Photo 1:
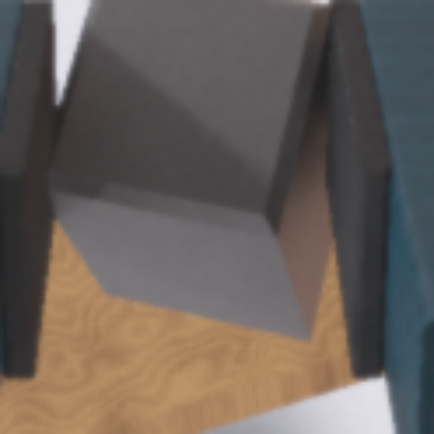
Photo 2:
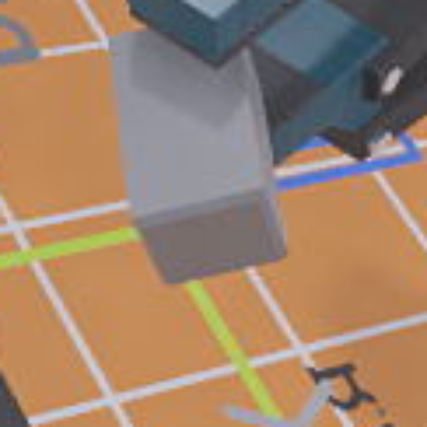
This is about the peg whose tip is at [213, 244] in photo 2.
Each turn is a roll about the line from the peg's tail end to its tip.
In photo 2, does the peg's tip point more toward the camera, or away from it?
toward

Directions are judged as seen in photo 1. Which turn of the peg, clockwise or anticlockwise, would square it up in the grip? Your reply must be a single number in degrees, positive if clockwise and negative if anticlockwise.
-15

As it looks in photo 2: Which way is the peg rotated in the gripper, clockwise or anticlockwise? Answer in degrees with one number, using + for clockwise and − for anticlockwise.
-15

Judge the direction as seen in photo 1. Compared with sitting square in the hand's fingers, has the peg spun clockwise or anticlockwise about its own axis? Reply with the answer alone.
clockwise

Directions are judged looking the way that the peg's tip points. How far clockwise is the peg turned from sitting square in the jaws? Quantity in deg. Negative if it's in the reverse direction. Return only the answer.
15
